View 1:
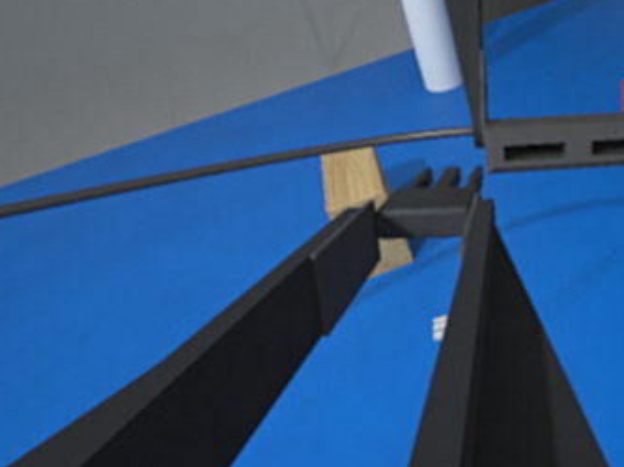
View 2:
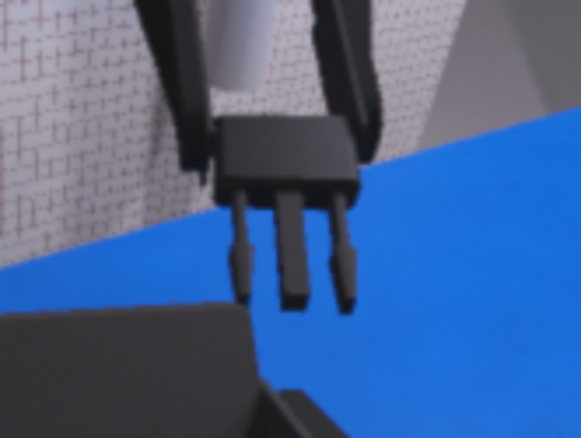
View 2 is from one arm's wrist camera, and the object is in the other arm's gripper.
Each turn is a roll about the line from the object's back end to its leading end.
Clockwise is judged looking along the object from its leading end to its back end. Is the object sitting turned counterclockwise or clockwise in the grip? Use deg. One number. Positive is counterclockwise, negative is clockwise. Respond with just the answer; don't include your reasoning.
-0.3
